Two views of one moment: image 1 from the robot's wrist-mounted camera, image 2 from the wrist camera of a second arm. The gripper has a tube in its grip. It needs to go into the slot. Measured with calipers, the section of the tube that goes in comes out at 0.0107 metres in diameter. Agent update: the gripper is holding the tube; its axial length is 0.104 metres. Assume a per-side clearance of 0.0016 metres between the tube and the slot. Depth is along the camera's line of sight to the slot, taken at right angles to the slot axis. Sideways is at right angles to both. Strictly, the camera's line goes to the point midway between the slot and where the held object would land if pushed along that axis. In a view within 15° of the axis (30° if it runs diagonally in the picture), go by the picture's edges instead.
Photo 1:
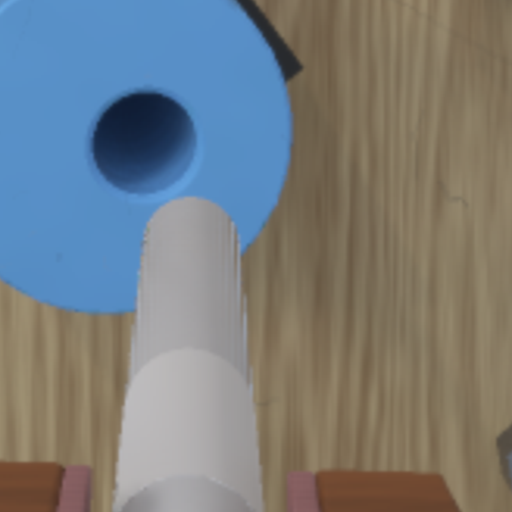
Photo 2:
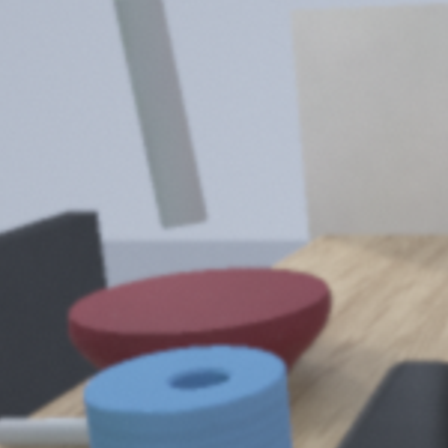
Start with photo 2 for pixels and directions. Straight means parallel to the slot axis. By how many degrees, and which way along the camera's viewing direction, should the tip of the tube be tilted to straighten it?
10° away from the camera
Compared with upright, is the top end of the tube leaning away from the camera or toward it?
away
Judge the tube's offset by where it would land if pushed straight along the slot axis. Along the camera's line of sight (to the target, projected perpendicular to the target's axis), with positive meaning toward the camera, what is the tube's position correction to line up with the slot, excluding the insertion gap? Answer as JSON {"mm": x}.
{"mm": 1}
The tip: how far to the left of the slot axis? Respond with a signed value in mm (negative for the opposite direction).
-1
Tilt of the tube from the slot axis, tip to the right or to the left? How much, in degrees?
5° right
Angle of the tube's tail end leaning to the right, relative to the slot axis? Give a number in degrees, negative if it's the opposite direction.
-5
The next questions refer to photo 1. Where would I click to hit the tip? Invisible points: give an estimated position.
(191, 243)
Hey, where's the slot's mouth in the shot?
(145, 145)
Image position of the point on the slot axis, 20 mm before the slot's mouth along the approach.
(168, 200)
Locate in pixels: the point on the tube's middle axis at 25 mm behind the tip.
(190, 313)
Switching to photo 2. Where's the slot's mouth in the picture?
(199, 377)
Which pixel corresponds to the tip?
(185, 225)
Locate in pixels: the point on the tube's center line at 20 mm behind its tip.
(167, 140)
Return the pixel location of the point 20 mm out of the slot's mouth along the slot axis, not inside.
(190, 297)
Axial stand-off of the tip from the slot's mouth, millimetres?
37 mm
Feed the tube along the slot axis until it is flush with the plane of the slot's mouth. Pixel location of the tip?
(202, 376)
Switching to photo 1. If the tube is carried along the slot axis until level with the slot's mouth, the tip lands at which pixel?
(145, 136)
